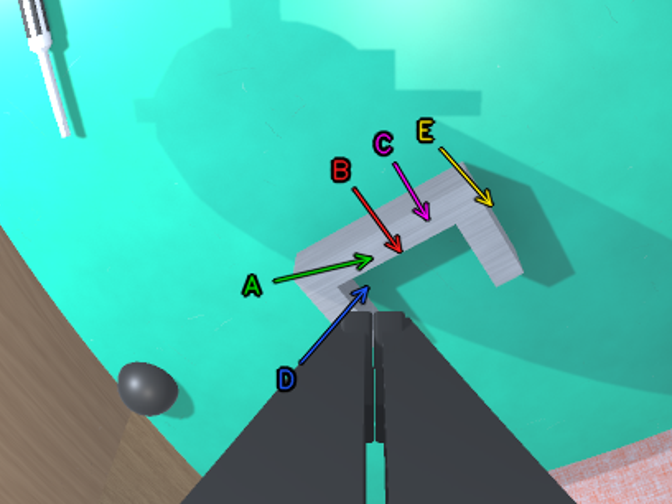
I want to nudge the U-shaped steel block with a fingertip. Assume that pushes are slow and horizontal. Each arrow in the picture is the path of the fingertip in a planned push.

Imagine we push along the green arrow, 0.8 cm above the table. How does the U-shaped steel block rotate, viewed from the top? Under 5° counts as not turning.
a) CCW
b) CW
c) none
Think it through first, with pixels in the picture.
The push goes from (275, 281) to (370, 258).
In the picture, it goes mostly right.
The center of mass is at (400, 252). Projected to the push's height, it's at (399, 248).
The push's line passes through the center of mass.
Pushing right, through the center of mass, slides it with almost no turn.
Answer: c
